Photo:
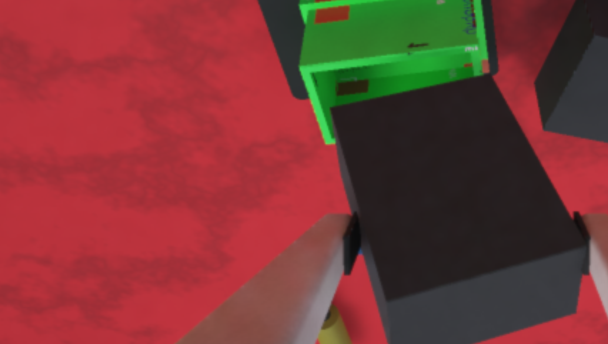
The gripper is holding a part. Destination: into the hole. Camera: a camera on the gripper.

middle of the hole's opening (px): (398,97)
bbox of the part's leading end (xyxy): [329, 72, 490, 174]
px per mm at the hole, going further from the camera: 2.7
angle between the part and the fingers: 35.6°
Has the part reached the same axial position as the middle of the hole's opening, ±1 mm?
no
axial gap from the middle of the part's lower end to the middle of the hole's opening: 14.3 mm
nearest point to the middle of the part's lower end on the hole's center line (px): (397,135)
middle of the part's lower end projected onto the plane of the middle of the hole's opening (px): (413,86)
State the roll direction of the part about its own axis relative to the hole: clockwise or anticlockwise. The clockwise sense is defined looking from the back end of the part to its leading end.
clockwise
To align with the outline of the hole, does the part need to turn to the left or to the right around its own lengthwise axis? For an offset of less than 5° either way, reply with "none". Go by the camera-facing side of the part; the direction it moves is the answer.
left
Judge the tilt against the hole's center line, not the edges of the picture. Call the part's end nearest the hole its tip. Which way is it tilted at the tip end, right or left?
left
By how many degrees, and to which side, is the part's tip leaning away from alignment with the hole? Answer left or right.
14.8 degrees, left
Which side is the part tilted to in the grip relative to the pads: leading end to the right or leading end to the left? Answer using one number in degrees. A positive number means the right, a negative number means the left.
-18.3
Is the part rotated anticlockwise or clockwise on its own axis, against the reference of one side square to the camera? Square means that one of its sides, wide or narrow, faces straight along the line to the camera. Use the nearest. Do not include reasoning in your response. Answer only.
clockwise
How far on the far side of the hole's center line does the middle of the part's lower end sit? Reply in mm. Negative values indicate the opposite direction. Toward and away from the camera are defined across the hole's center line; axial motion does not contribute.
-4.2
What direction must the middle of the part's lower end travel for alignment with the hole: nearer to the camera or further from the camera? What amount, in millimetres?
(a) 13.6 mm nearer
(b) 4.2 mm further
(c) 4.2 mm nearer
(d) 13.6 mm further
b
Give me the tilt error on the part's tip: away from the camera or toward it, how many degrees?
Away from the camera, 2.8°
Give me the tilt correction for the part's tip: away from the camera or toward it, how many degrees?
Toward the camera, 2.8°
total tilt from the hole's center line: 15.0°
